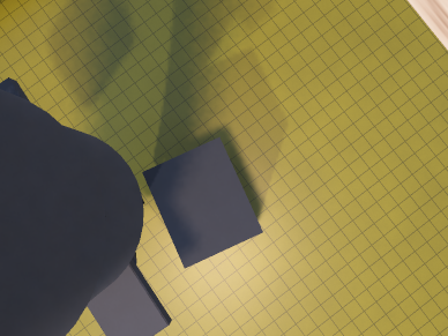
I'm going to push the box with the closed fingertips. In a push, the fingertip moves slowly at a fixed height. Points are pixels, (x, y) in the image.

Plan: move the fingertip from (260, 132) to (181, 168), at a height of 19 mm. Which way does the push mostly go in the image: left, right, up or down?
left

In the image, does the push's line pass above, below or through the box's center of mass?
Above it

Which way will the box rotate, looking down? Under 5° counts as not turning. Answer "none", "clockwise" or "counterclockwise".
counterclockwise
